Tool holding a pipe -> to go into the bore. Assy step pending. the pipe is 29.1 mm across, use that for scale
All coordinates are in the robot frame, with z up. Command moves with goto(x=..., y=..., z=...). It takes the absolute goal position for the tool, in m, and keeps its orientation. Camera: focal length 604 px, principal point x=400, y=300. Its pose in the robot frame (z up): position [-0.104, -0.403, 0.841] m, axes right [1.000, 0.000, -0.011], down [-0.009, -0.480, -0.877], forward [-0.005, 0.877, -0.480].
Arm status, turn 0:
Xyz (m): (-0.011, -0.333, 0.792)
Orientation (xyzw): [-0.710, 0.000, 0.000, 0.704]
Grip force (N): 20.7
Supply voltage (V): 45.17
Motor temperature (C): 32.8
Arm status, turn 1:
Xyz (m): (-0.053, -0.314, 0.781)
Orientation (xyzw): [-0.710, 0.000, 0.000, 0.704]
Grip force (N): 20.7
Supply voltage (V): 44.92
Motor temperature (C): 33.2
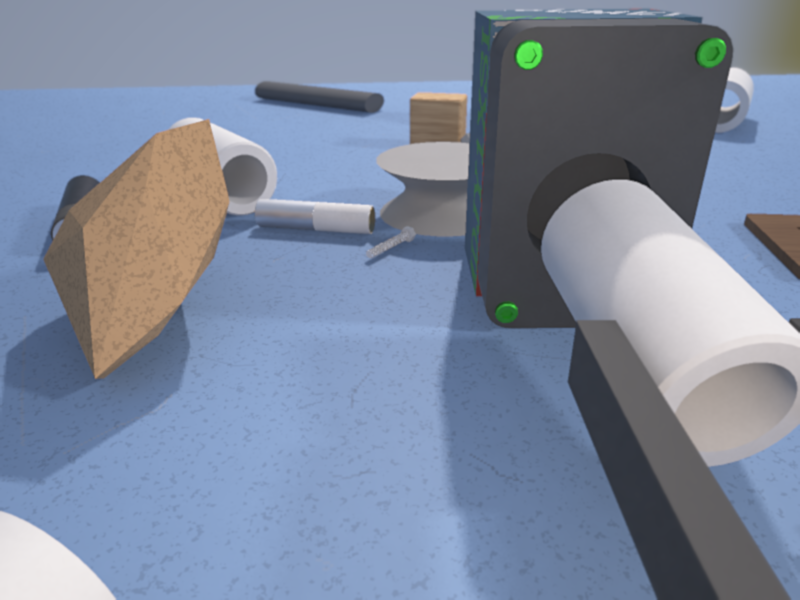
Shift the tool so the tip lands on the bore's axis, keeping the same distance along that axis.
goto(x=-0.054, y=-0.314, z=0.783)
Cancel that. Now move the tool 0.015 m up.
goto(x=-0.053, y=-0.314, z=0.796)
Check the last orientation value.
[-0.710, 0.000, 0.000, 0.704]
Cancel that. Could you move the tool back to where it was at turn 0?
goto(x=-0.011, y=-0.333, z=0.792)
